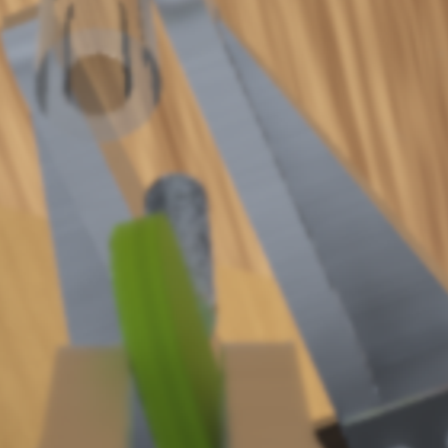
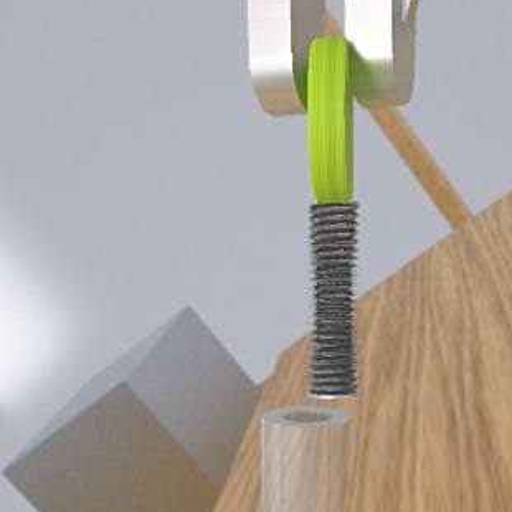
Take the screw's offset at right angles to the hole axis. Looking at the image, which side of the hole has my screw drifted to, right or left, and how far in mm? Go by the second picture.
Right, 3.2 mm

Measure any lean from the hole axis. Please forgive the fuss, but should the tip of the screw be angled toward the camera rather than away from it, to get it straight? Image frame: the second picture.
No

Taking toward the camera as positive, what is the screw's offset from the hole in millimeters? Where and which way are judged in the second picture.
11.0 mm
